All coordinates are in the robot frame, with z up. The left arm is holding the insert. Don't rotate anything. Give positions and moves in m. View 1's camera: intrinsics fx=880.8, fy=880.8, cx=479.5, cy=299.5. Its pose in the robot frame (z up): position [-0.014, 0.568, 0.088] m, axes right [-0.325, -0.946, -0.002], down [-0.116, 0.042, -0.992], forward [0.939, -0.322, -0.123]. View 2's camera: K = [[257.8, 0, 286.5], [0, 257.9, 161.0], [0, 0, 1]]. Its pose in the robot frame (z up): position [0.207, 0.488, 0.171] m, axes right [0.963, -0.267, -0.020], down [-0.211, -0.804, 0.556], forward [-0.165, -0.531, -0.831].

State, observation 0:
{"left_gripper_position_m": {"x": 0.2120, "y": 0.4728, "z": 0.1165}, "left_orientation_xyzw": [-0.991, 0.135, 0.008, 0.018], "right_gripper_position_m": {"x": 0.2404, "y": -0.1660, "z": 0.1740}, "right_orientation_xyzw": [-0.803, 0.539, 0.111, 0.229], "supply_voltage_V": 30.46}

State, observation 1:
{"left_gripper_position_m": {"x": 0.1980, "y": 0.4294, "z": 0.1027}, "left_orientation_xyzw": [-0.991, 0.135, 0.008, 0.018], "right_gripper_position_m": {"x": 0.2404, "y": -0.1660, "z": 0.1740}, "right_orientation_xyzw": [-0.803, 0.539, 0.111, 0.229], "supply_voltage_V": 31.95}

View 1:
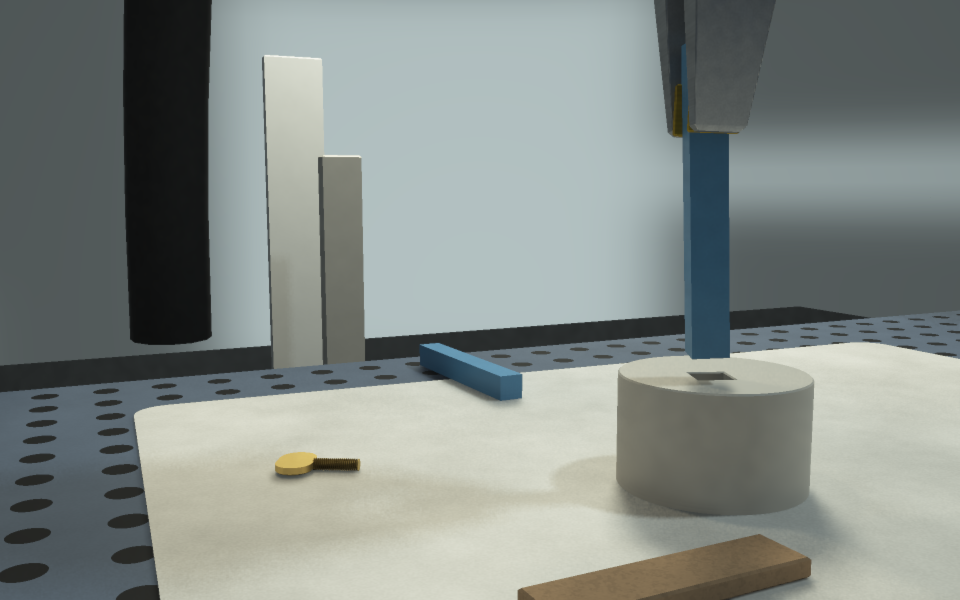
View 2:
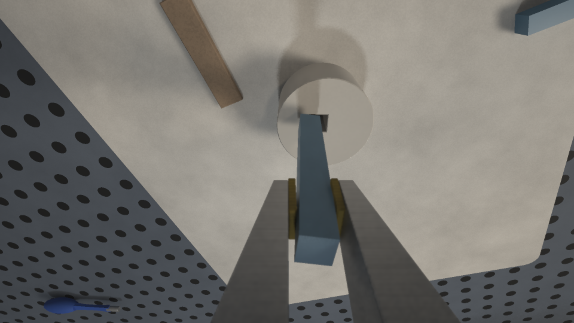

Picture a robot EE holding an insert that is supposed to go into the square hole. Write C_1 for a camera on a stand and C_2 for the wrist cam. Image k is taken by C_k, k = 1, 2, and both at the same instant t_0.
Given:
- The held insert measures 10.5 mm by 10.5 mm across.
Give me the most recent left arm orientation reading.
[-0.991, 0.135, 0.008, 0.018]
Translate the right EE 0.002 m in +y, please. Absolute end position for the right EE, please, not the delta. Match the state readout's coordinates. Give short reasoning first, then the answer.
Now at {"x": 0.2404, "y": -0.1660, "z": 0.1740}
Move by {"x": 0.0000, "y": 0.0020, "z": 0.0000}
x: 0.2404 + 0.0000 = 0.2404
y: -0.1660 + 0.0020 = -0.1640
z: 0.1740 + 0.0000 = 0.1740
Answer: {"x": 0.2404, "y": -0.1640, "z": 0.1740}
